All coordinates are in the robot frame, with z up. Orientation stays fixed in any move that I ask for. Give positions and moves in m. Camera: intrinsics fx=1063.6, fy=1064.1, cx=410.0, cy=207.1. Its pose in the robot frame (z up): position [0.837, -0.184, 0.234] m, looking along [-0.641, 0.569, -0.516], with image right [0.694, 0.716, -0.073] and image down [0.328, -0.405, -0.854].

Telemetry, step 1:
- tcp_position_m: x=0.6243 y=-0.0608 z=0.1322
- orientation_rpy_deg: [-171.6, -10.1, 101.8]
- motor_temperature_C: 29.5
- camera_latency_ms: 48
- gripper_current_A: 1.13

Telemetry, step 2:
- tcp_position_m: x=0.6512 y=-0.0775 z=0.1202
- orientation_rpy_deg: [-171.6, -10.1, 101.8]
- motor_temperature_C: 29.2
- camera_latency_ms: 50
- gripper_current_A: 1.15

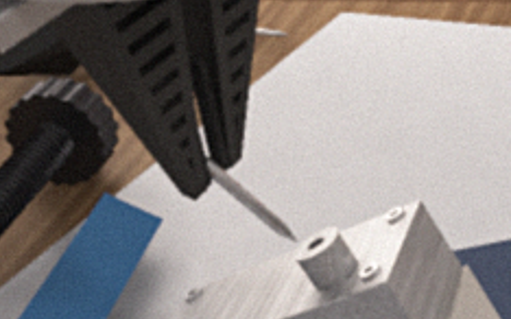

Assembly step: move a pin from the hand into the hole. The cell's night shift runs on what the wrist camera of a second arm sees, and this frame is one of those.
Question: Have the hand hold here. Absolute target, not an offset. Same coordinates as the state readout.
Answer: x=0.6512 y=-0.0775 z=0.1202
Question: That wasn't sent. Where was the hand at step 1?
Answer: x=0.6243 y=-0.0608 z=0.1322
